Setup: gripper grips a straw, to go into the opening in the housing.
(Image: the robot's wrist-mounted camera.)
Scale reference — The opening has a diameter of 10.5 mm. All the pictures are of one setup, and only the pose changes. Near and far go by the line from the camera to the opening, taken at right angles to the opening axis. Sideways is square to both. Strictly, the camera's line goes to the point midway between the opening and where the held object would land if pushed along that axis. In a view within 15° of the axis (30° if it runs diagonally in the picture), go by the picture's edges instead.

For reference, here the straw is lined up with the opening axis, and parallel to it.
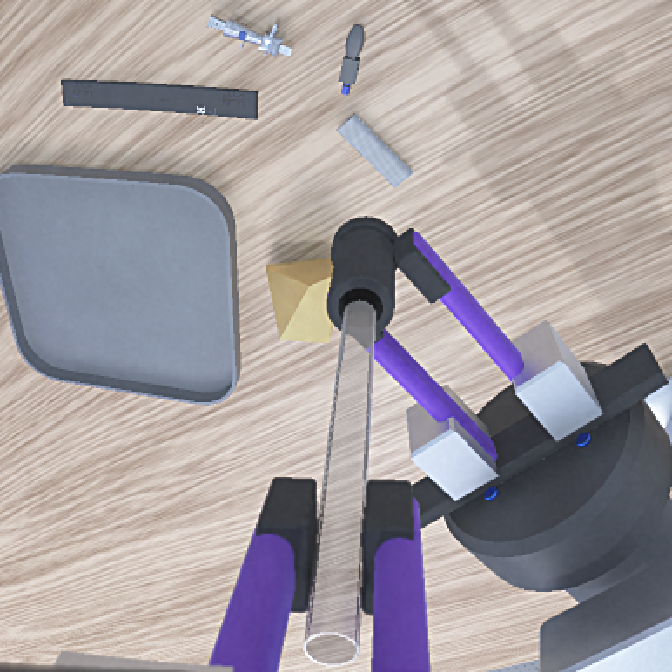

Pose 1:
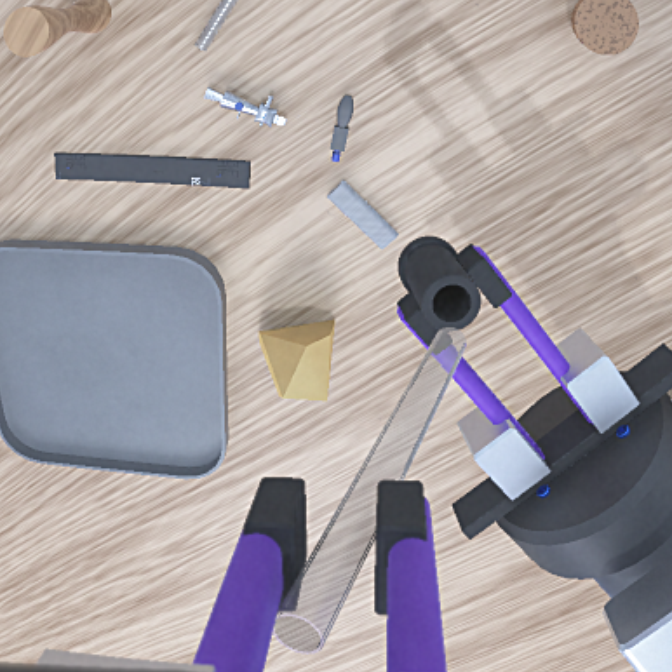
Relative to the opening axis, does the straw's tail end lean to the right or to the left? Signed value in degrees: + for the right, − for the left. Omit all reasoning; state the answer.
-22
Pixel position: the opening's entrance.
(451, 303)
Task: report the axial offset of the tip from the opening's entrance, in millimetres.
26.2

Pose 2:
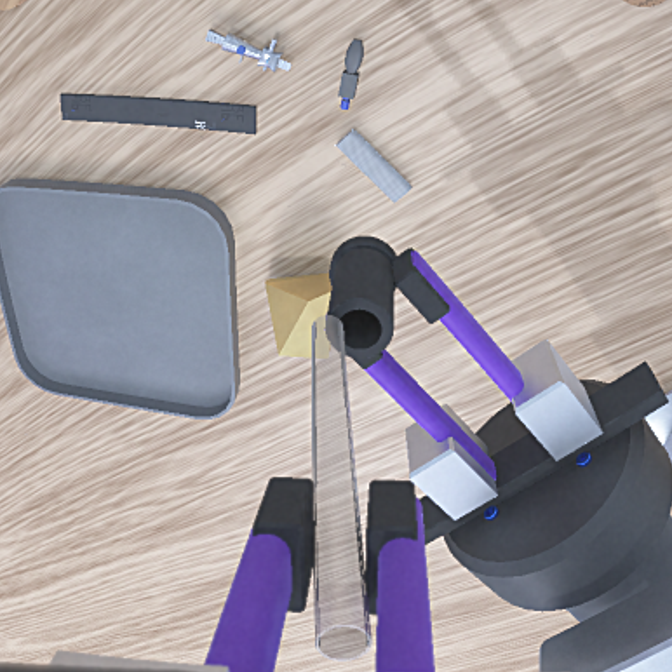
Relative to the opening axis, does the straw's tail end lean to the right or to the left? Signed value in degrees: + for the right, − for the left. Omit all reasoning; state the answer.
5
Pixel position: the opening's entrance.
(359, 329)
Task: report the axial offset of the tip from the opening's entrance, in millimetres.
0.5

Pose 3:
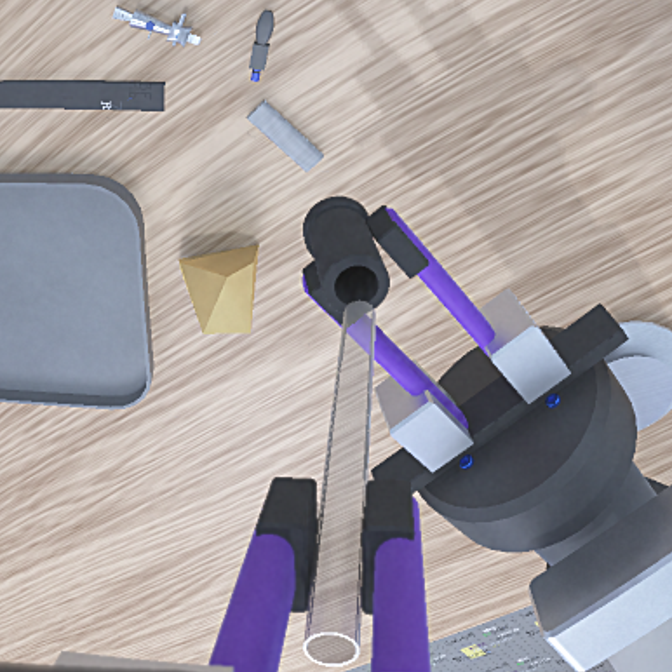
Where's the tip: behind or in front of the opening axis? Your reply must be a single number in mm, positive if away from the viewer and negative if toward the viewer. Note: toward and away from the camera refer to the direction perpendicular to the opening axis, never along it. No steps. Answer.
4.4
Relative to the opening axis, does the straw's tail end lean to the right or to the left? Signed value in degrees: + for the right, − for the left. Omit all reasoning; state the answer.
-10
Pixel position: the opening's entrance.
(356, 285)
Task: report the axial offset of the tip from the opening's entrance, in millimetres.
5.8

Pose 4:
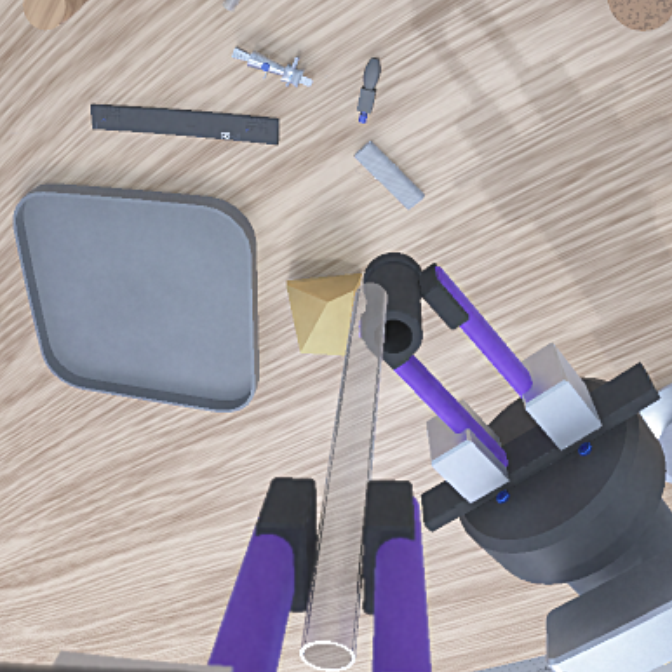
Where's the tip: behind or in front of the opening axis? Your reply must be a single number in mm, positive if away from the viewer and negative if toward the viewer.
-23.6
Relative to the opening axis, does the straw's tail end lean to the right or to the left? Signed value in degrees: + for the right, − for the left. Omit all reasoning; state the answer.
-2
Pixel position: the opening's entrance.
(393, 336)
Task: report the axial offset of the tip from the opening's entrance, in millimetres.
24.6

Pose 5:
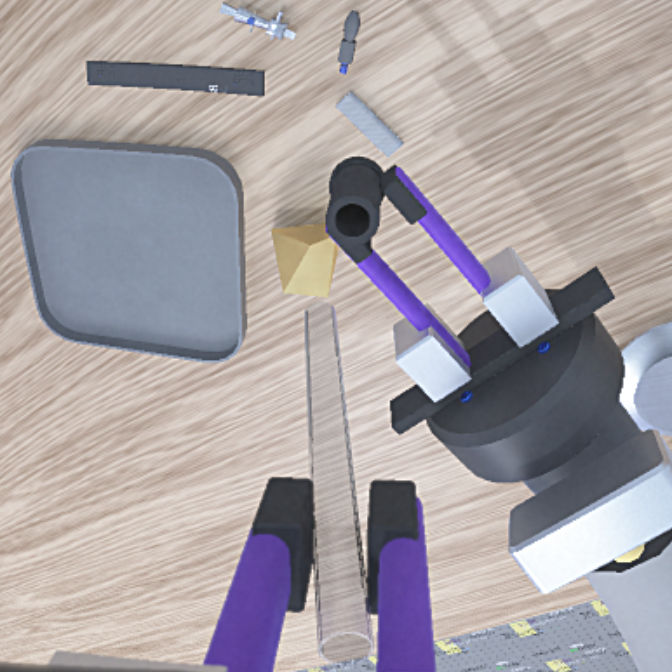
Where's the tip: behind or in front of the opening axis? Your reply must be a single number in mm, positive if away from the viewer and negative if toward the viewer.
3.6
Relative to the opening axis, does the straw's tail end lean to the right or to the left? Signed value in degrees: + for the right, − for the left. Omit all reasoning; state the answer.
7
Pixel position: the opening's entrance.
(352, 220)
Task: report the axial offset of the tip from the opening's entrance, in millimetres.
55.0

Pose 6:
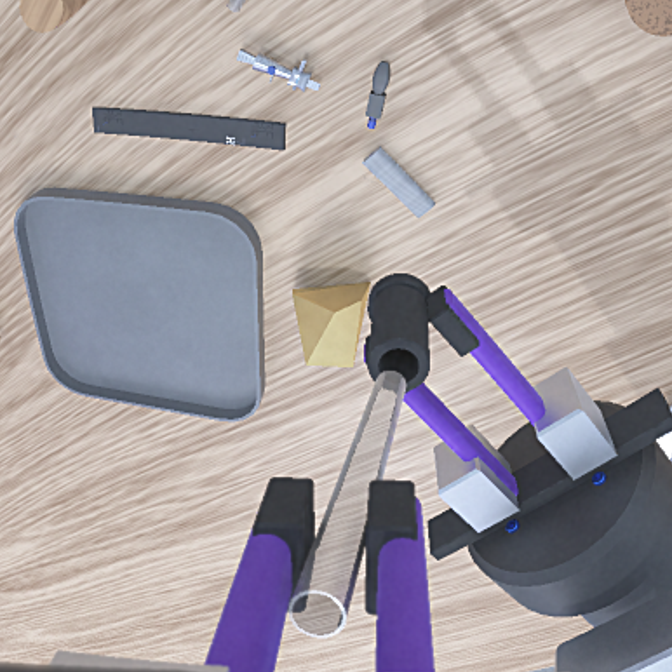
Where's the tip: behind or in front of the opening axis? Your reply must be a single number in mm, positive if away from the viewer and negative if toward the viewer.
-2.4
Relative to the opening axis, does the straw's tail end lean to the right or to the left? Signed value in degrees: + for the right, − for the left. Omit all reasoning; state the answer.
-5
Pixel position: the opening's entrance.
(398, 366)
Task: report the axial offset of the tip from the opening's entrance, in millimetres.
12.9

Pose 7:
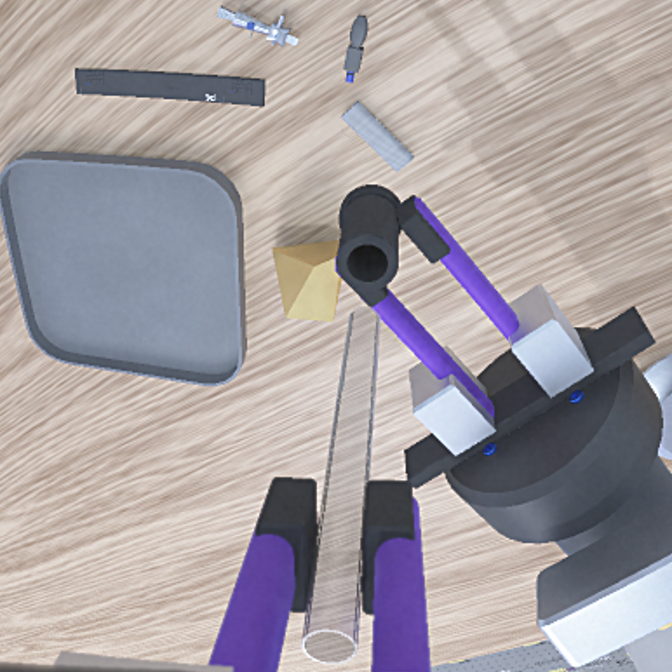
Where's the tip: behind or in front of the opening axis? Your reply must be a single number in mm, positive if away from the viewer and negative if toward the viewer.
4.4
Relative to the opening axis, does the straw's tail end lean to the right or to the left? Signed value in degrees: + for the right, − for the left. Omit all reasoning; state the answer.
-1
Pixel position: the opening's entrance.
(367, 263)
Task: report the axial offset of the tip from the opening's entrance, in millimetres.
22.6
